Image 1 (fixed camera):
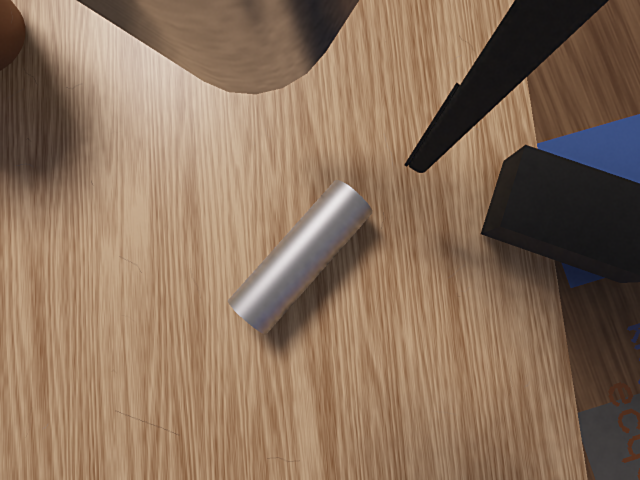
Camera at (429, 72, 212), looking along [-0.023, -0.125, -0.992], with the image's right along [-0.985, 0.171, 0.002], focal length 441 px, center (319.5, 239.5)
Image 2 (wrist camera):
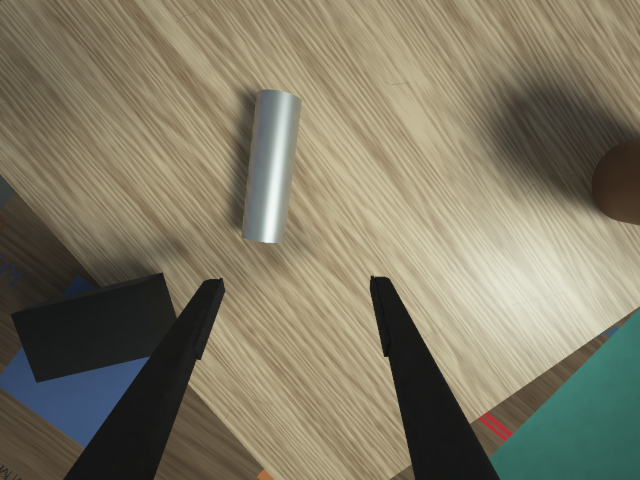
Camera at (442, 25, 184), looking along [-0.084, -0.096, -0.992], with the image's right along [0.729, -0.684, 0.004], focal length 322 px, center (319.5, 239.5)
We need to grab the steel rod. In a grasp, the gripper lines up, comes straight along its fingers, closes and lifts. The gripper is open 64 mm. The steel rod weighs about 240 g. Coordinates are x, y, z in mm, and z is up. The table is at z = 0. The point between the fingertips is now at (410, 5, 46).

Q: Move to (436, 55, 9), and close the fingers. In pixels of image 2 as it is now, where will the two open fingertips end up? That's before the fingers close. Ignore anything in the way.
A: (211, 165) and (331, 163)

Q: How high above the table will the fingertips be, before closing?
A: 9 mm

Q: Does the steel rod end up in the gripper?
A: Yes.

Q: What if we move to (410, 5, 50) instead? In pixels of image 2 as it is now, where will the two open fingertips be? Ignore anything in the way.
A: (221, 286) and (371, 284)
